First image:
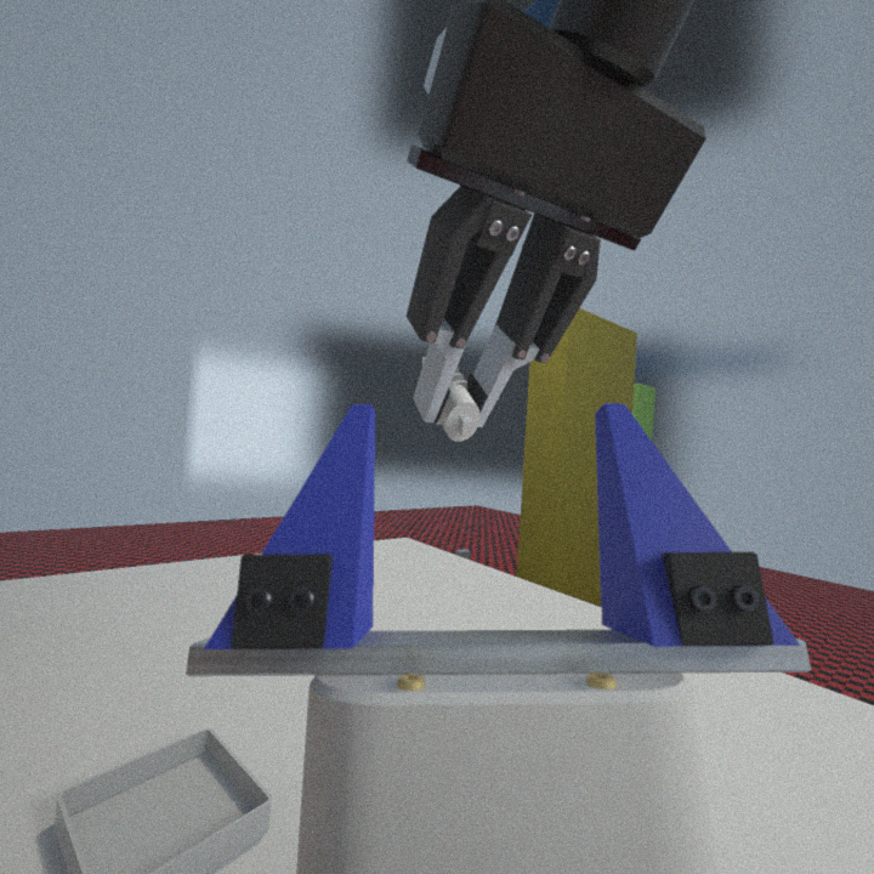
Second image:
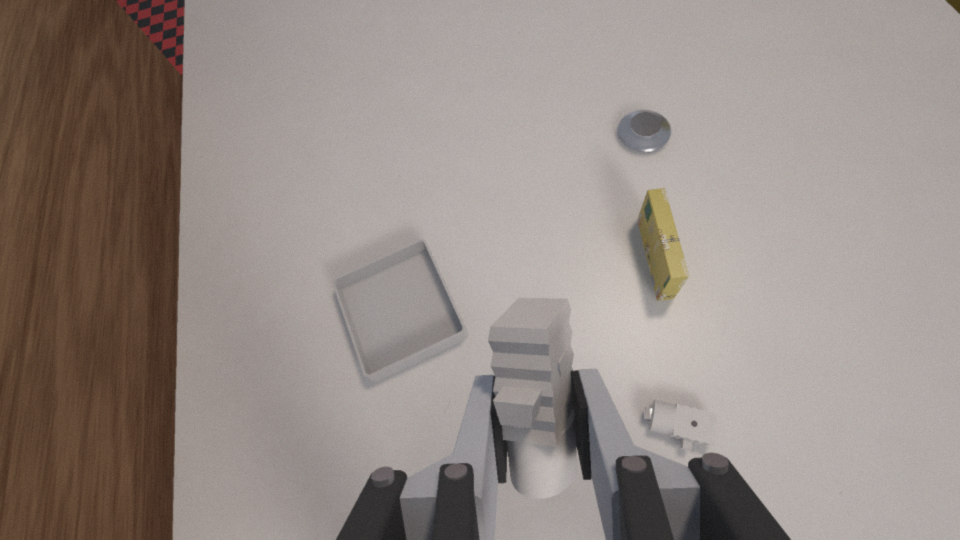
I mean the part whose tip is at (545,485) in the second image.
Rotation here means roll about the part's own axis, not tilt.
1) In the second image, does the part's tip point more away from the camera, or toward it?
away
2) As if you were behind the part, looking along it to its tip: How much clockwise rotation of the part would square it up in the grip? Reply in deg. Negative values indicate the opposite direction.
-18
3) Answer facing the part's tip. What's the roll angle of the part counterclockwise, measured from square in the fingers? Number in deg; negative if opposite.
18
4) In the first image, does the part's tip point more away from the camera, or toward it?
toward
